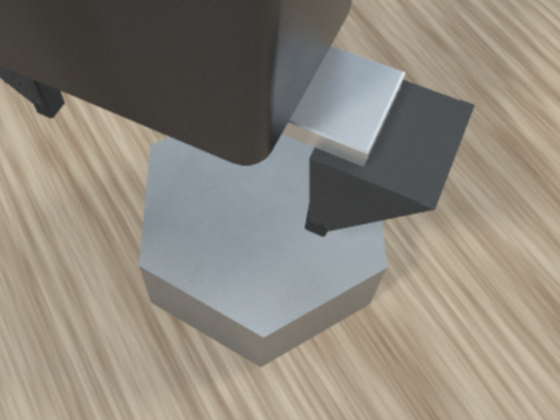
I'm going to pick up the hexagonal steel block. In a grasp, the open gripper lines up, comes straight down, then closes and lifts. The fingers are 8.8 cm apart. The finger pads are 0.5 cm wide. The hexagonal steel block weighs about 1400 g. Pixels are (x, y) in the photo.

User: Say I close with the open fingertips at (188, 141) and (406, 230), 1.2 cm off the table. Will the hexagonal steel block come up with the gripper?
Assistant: No.
